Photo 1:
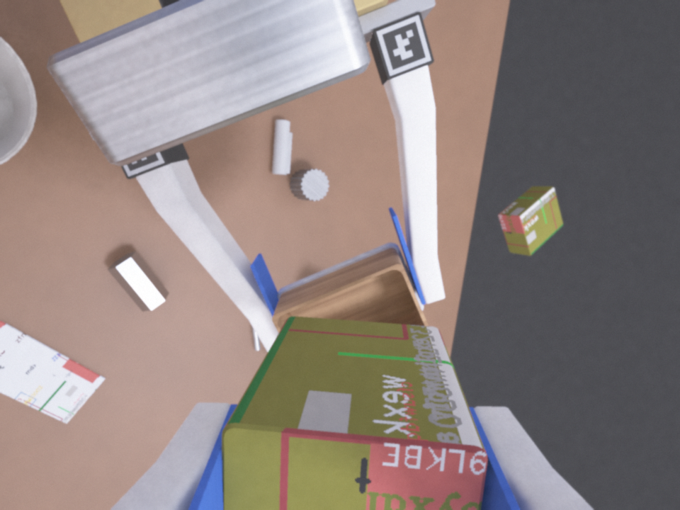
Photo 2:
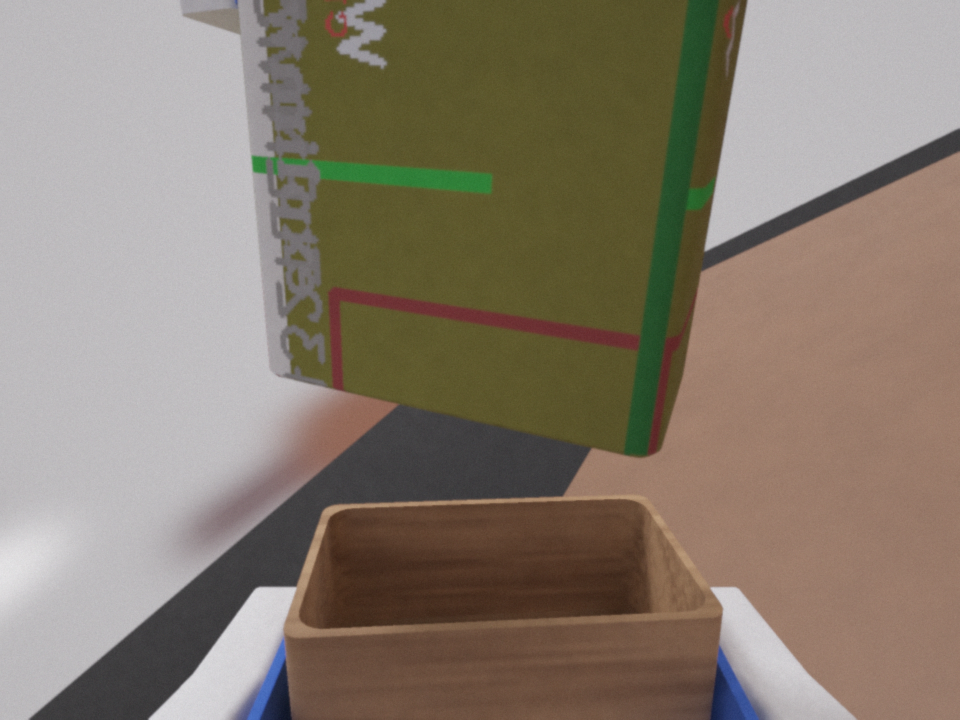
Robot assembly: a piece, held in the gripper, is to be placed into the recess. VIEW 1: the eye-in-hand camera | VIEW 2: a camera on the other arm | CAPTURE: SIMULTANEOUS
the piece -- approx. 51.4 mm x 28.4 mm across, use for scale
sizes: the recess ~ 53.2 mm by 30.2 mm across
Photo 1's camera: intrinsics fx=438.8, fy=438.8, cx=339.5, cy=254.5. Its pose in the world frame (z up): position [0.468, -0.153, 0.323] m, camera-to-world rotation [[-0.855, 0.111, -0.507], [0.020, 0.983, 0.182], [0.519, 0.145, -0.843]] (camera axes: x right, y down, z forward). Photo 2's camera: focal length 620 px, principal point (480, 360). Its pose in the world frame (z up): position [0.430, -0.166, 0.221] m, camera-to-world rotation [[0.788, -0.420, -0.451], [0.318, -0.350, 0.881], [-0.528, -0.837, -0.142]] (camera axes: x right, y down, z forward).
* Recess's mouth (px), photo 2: (497, 552)
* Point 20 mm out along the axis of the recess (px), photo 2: (498, 426)
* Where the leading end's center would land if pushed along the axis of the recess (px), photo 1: (357, 324)
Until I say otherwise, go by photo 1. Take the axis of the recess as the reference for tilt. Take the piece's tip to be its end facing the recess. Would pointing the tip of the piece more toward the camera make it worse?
No
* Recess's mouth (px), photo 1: (351, 325)
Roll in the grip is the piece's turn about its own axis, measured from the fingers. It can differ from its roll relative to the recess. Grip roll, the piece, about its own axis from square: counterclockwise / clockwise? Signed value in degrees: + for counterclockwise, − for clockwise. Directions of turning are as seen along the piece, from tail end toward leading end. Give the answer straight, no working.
-2.2
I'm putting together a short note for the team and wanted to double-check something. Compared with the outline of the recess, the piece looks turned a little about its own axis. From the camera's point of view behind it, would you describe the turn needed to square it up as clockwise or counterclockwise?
Counterclockwise
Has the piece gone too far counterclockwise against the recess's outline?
No
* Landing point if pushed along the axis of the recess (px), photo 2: (480, 550)
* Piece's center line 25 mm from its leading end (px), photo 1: (356, 399)
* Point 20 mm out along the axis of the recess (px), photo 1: (352, 350)
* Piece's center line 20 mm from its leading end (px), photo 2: (487, 228)
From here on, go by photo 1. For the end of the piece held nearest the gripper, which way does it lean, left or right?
left
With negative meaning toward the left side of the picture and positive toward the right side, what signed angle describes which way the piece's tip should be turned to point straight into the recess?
-3.9°
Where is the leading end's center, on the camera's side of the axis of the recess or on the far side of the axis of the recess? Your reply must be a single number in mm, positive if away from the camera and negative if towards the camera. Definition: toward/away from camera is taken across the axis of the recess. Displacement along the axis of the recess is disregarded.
-0.1
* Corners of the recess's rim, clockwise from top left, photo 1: (274, 318), (399, 266), (427, 332), (306, 379)
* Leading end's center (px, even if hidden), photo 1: (360, 360)
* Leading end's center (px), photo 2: (480, 374)
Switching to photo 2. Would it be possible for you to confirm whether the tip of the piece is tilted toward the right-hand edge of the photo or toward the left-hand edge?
It is tilted toward the left-hand edge.
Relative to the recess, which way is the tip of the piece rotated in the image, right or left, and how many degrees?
Left, 2.4 degrees
